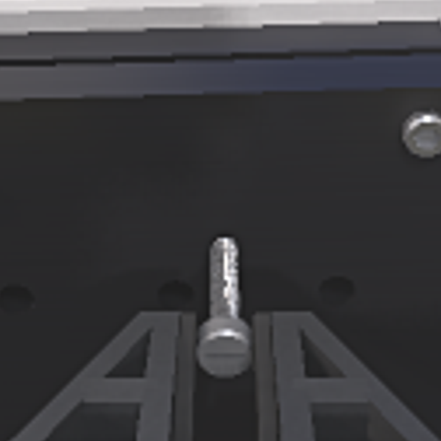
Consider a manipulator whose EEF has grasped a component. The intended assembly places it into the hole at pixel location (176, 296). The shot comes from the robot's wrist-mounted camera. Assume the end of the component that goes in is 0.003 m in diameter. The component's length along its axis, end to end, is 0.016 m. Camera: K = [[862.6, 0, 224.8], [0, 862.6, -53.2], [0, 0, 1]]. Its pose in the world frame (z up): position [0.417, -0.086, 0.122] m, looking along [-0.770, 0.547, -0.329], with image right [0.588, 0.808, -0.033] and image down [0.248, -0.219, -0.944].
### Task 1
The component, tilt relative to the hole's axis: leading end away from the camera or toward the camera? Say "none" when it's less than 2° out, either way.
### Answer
none
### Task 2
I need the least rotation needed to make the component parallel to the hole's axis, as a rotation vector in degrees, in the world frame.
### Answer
[0, 0, 0]
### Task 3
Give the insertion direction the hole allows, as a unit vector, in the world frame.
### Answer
[-0.81, 0.59, 0.00]
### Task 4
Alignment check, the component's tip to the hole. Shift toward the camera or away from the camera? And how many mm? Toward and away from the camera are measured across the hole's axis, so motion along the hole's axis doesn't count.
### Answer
Away, 9 mm
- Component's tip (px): (224, 247)
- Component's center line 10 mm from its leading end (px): (225, 311)
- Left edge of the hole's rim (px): (157, 295)
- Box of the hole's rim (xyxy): [157, 280, 194, 311]
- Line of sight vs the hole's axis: 41°
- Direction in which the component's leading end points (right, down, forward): [0.00, -0.33, 0.94]
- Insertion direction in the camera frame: [0.00, -0.33, 0.94]
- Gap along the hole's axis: 2 mm
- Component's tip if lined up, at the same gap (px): (175, 306)
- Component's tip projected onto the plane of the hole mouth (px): (224, 238)
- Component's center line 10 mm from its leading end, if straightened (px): (224, 311)
